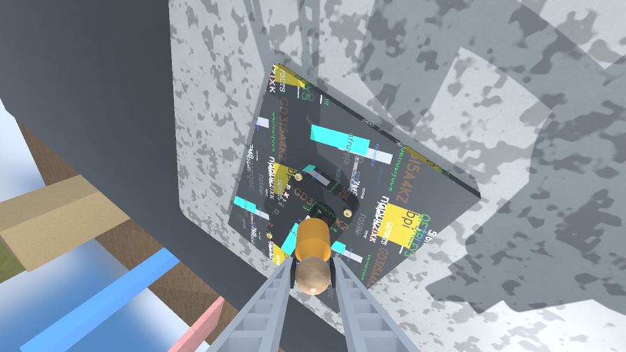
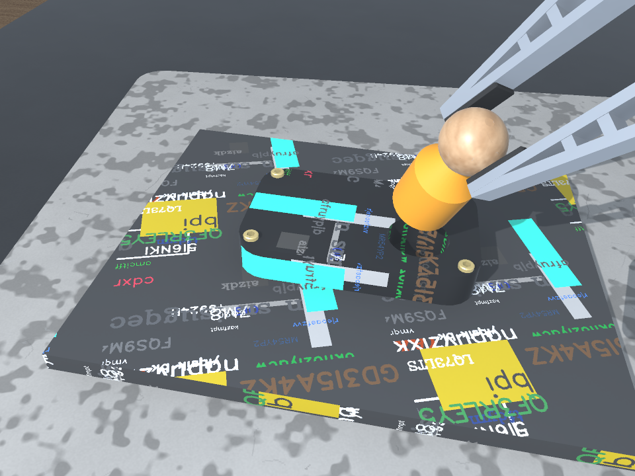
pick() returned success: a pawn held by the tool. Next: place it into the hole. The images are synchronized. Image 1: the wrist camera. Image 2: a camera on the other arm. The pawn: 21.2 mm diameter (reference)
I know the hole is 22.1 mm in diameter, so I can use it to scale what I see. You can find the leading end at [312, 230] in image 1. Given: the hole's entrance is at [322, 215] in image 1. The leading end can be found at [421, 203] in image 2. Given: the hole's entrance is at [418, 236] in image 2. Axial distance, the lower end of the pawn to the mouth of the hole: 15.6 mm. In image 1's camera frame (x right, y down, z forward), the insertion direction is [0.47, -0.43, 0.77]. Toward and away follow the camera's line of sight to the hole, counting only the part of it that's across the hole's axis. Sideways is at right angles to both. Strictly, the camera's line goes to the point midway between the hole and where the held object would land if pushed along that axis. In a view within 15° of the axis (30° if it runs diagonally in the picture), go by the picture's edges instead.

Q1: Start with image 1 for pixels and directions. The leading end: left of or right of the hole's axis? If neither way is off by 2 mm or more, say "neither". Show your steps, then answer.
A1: Leading end at [312, 230], hole at [322, 215]
Gap along the axis ≈ 15.6 mm
Pushed straight in, it lands at [323, 217]
Its miss has a component of 2.1 px right
Scale that way ≈ 1.41 px/mm
Offset = 2.1 / 1.41 = 1.5 mm
Final answer: neither

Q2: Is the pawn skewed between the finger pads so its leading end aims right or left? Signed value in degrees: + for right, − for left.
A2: 0

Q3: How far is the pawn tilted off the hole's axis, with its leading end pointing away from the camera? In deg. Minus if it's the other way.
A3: 17

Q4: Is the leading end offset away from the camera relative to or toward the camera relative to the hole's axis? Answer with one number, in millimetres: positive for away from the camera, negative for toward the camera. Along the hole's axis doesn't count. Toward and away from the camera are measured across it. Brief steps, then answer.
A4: Image 1: leading end at [312, 230], hole at [322, 215]
Image 2: leading end at [421, 203], hole at [418, 236]
Let g be the gap along the axis, d the offset away from image 1's camera, and s the offset to the right in image 1
s ≈ 1.5 mm
In image 1 it looks 11.7 mm out along the axis: 0.7 g + 0.71 d = 11.7
In image 2 it looks -1.0 mm across the axis (right is positive): -1.0 d + 0.04 s = -1.0
Solving: g = 15.6 mm, d = 1.1 mm
Final answer: 1.1
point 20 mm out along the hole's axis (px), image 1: [308, 232]
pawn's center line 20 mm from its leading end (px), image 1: [312, 251]
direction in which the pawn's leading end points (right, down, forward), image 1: [0.00, -0.43, 0.90]
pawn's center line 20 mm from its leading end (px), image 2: [447, 173]
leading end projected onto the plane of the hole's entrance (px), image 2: [414, 238]

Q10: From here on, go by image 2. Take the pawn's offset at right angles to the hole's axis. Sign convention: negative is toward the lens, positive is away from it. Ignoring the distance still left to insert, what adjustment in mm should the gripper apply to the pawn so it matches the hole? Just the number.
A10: 1.6

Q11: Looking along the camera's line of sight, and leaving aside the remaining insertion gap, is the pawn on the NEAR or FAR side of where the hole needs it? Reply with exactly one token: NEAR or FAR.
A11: NEAR
